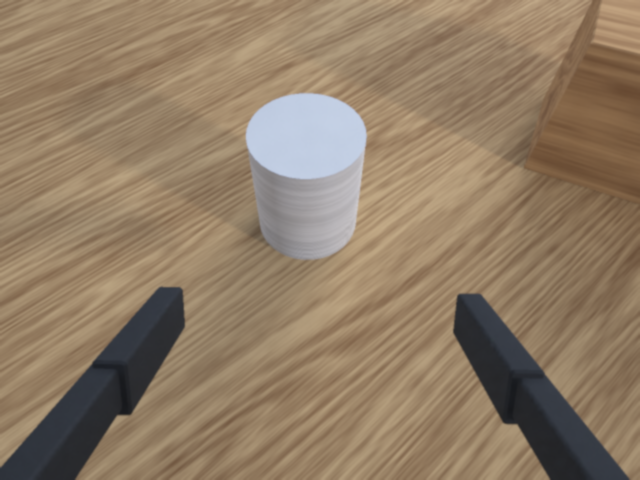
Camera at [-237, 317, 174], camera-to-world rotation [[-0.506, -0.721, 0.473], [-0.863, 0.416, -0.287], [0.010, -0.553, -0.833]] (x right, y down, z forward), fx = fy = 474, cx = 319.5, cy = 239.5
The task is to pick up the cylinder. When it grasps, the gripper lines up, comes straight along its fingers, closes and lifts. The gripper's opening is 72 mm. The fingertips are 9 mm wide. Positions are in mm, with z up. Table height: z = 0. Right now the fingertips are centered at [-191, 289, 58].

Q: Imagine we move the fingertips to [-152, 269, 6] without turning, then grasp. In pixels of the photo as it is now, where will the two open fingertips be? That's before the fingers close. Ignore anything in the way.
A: [224, 265] and [400, 269]

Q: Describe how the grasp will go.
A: The fingers miss it, and close on air.
